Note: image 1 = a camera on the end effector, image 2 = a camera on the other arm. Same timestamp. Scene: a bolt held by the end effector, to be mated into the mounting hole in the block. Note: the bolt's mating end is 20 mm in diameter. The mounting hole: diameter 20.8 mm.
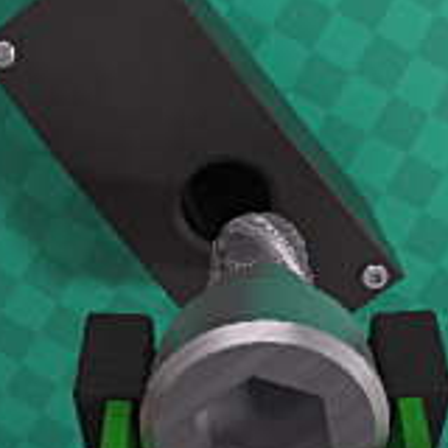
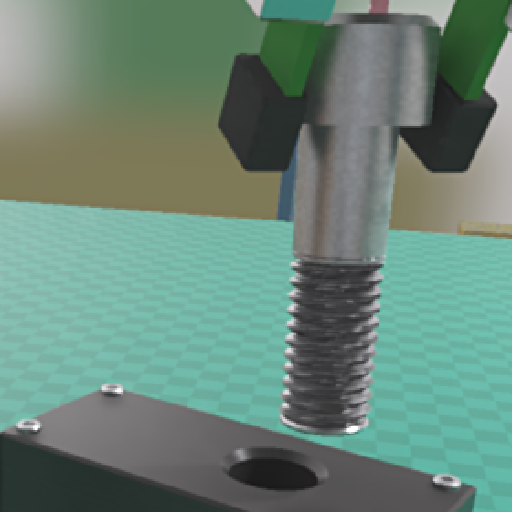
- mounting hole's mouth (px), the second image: [274, 468]
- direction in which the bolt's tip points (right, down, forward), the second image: [-0.01, 0.94, 0.35]
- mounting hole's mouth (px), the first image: [226, 206]
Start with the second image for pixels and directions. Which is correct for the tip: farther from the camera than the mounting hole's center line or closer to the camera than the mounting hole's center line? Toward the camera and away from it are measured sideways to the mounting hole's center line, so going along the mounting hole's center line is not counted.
closer
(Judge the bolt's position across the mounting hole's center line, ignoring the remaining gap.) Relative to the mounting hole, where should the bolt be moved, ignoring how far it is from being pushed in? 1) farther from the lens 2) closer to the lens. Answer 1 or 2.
1
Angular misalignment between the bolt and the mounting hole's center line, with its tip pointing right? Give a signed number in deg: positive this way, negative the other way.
2
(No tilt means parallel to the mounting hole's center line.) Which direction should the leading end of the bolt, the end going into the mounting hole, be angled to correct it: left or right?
left
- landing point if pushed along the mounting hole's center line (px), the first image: [258, 234]
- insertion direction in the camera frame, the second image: [-0.03, 0.92, 0.40]
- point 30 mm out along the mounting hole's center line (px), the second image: [287, 344]
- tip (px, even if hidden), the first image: [259, 254]
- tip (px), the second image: [323, 423]
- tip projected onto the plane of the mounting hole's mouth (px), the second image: [316, 477]
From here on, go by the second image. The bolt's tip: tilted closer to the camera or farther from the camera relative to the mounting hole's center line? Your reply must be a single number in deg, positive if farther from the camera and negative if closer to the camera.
-3
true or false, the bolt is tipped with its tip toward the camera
true
